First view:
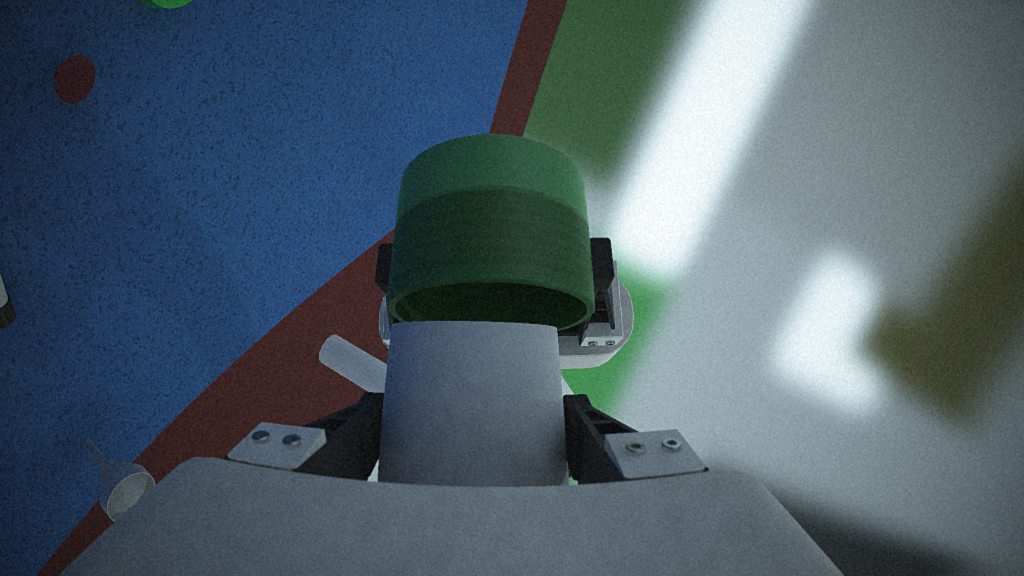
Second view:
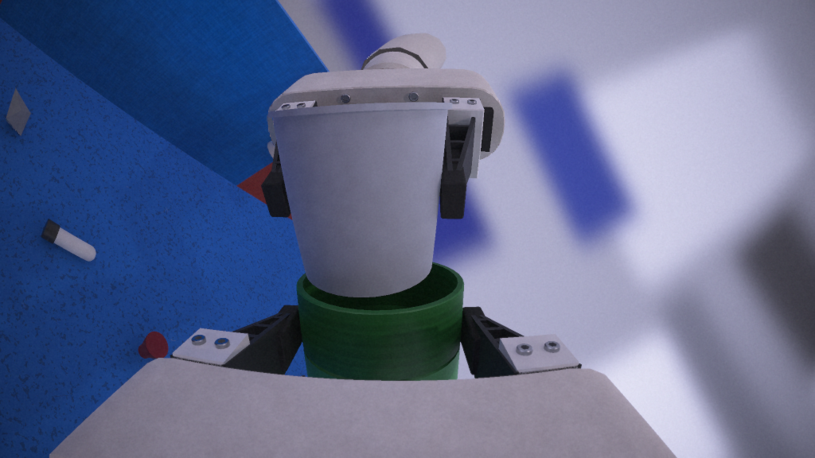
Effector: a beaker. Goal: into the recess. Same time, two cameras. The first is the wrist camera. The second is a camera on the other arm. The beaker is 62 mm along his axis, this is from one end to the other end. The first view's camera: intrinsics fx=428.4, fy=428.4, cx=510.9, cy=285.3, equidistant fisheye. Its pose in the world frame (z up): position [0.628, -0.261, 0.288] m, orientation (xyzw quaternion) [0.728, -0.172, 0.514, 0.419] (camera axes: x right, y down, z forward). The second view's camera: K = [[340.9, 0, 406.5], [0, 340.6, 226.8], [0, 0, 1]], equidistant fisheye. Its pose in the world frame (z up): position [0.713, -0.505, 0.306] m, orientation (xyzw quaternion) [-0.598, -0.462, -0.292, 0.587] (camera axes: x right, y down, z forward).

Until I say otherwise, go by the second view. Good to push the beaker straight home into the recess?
No. Swing the beaker's back end 2 degrees right and 10 degrees away from the camera, pivoting on its leading end. Shift the beaker 0.005 m right and 0.004 m towards the camera. Then push it straight in.
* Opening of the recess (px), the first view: (491, 315)
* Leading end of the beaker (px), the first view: (474, 328)
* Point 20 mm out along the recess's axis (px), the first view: (490, 377)
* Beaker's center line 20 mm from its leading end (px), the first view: (473, 392)
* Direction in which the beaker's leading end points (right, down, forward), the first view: [0.01, -0.99, 0.17]
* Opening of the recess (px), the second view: (380, 278)
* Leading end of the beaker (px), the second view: (368, 263)
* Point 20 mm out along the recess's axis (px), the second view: (379, 228)
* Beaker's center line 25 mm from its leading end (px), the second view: (364, 204)
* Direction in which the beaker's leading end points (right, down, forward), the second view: [0.02, 0.94, 0.35]
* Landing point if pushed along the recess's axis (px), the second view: (368, 275)
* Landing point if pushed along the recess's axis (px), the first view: (474, 312)
